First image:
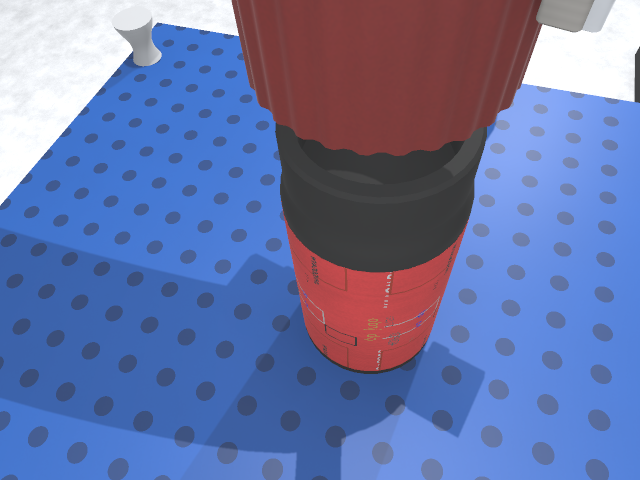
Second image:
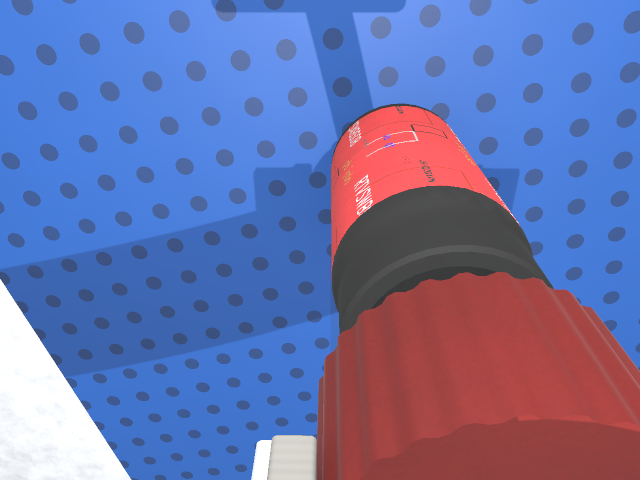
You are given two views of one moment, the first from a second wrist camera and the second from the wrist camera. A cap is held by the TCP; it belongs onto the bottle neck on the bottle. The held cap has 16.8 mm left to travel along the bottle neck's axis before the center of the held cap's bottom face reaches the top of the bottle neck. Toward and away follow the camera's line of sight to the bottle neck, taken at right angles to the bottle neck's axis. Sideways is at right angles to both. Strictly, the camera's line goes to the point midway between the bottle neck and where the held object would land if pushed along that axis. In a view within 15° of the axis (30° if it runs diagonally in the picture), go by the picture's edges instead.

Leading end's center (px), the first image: (382, 55)
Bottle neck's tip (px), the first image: (379, 117)
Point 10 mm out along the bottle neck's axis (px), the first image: (381, 84)
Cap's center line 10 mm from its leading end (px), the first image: (384, 13)
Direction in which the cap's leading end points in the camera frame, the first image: [0.05, 0.55, 0.83]
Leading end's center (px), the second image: (463, 393)
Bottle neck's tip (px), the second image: (449, 342)
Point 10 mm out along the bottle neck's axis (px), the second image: (459, 373)
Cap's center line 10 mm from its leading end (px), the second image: (476, 433)
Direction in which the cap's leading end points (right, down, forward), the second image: [0.02, -0.50, 0.87]
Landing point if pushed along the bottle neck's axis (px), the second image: (446, 338)
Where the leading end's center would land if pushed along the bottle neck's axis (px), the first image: (378, 113)

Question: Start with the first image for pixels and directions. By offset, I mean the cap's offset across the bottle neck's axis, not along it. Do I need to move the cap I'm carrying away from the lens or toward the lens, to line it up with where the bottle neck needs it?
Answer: I need to move it toward the lens.

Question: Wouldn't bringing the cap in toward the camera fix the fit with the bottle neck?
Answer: Yes

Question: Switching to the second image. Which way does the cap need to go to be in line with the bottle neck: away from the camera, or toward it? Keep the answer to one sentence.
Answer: It needs to go away from the camera.

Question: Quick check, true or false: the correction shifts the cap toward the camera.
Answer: False
